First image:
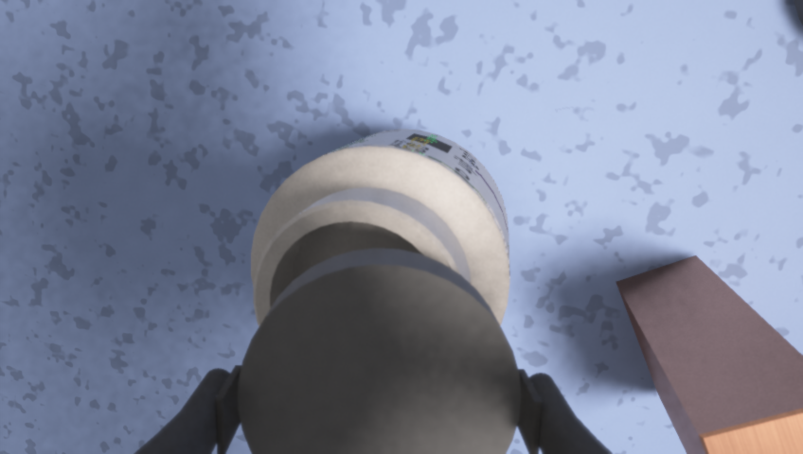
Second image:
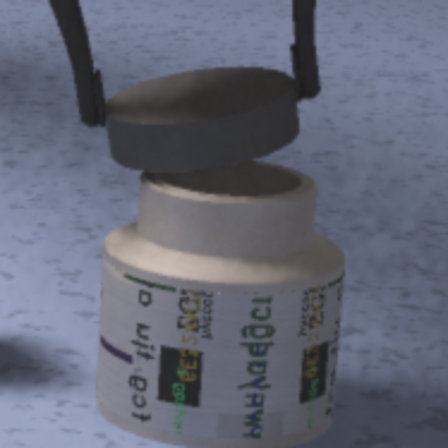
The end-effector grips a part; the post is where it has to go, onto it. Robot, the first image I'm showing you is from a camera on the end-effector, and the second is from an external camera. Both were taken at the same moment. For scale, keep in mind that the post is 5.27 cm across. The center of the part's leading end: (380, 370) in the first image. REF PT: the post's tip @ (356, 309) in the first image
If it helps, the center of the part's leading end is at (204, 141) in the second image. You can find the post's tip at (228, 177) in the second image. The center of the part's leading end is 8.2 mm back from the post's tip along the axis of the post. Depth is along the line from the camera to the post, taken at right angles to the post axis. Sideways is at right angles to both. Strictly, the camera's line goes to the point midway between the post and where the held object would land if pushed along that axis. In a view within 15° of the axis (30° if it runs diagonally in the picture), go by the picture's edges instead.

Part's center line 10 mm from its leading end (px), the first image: (380, 390)
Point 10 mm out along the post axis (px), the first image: (345, 326)
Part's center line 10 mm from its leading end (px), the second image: (200, 110)
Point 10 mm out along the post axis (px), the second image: (230, 145)
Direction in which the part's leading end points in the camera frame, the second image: [0.19, 0.93, 0.31]
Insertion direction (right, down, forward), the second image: [-0.01, 0.96, 0.28]
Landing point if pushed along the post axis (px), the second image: (203, 167)
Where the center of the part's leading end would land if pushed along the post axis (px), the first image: (387, 354)
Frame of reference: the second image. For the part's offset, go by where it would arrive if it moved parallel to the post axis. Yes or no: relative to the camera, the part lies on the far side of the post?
Yes
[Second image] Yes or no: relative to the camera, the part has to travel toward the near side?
Yes
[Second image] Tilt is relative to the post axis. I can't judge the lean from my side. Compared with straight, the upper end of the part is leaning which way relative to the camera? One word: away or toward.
toward
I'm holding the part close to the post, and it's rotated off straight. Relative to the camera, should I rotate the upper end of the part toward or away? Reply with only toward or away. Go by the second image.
away
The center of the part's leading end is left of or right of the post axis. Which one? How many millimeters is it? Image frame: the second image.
7.8 mm left
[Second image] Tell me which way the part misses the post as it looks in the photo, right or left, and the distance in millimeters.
Left, 7.8 millimeters
